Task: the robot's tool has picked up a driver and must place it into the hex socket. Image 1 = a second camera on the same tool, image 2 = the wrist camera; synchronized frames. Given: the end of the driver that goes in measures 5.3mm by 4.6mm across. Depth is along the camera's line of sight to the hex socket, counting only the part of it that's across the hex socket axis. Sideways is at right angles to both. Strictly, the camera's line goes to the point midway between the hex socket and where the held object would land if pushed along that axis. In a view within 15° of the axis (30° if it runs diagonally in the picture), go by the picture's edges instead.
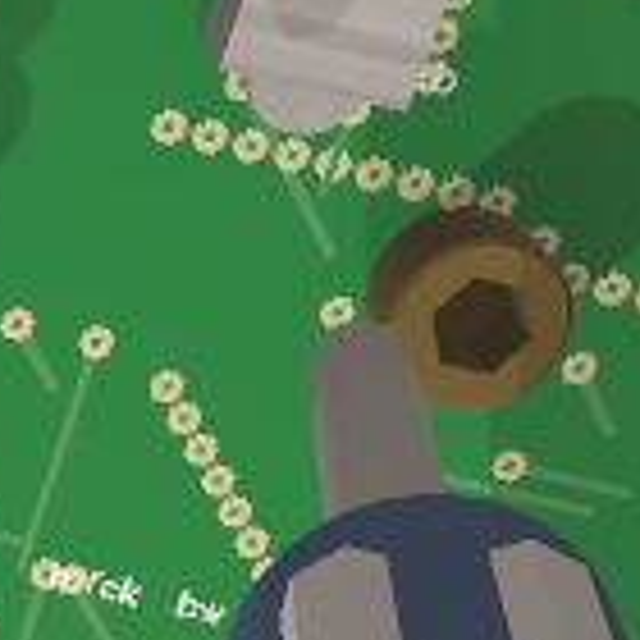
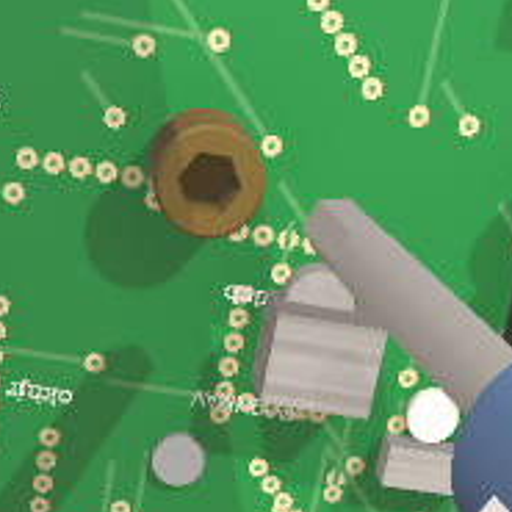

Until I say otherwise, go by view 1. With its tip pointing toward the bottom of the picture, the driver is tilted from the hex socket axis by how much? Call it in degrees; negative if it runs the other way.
2

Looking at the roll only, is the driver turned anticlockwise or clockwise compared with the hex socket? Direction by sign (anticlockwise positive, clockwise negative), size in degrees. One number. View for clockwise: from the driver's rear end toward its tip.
11

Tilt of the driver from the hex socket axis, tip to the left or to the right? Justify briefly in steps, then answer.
Tip at (359, 364)
30 mm back along its center line: (390, 528)
If it were straight, that would be at (480, 554)
The difference has a component of 93.3 px to the left
At about 23.06 px/mm, that's 93.3 / 23.06 = 4.0 mm
Its rear end leans asin(4.0 / 30) = 8° that way, so its tip points to the right
=> Right

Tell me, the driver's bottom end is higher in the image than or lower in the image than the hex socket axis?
Higher
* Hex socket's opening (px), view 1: (482, 326)
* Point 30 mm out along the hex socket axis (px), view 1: (617, 496)
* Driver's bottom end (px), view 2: (331, 226)
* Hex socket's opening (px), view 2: (209, 183)
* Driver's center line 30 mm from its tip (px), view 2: (452, 345)
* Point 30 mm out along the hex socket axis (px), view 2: (250, 279)
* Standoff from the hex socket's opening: 12.0 mm
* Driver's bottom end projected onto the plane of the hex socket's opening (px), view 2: (310, 191)
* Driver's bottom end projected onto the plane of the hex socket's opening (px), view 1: (320, 304)

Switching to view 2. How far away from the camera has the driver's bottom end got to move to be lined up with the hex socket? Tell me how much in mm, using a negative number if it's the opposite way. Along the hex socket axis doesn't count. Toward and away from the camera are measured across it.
-5.0

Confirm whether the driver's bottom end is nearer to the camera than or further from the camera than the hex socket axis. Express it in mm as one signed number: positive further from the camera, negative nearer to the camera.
5.0
